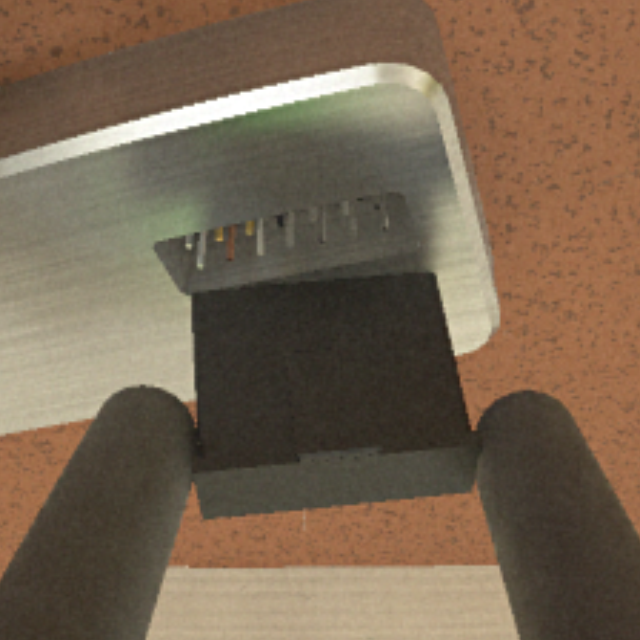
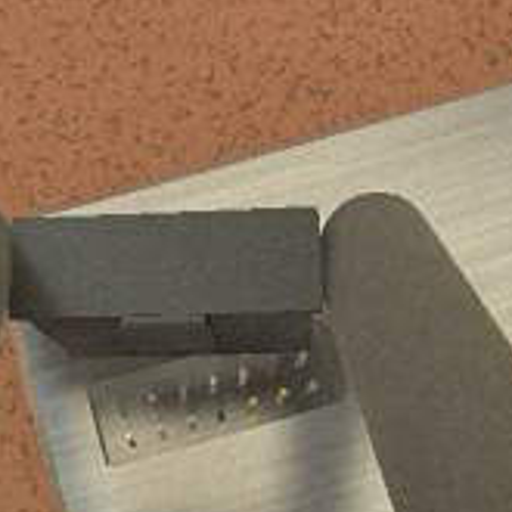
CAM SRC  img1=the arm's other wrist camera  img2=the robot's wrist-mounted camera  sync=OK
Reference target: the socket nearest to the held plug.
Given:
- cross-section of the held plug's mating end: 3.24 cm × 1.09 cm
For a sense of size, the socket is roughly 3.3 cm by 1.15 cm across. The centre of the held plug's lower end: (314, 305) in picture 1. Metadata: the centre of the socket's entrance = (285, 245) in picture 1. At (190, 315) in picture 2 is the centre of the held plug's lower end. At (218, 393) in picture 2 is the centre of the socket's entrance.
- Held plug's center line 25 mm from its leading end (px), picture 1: (336, 466)
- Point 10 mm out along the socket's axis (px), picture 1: (284, 307)
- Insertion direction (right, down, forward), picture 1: [-0.03, -0.86, 0.51]
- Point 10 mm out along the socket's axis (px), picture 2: (219, 380)
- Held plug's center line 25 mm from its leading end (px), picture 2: (165, 268)
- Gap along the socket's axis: 1.9 mm
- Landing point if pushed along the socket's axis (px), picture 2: (190, 318)
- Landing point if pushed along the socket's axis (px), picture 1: (314, 295)

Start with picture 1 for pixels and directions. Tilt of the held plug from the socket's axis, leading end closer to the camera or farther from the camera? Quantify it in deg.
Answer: Farther, 1°

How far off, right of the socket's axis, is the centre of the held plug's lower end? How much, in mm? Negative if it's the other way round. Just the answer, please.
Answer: +3.8

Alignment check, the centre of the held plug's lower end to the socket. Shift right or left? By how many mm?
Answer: Left, 3.8 mm

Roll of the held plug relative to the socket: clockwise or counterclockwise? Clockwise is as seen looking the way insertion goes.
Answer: Clockwise

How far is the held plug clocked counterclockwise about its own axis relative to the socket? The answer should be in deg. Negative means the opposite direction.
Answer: -16

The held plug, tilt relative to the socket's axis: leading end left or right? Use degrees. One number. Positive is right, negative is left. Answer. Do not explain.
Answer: -6

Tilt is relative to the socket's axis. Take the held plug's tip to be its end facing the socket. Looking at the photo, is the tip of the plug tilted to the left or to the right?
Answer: To the left.

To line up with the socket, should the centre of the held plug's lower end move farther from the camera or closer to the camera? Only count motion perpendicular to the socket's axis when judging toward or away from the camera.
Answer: Closer

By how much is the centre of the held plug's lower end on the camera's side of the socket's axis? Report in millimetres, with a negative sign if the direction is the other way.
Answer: -10.0

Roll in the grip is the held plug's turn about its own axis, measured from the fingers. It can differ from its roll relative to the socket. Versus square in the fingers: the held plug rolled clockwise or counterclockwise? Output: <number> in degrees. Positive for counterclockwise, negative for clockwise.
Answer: 0

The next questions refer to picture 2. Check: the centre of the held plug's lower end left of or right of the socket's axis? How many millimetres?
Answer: Left, 3.5 mm

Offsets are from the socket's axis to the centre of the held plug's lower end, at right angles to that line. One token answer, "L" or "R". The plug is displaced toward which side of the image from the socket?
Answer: L
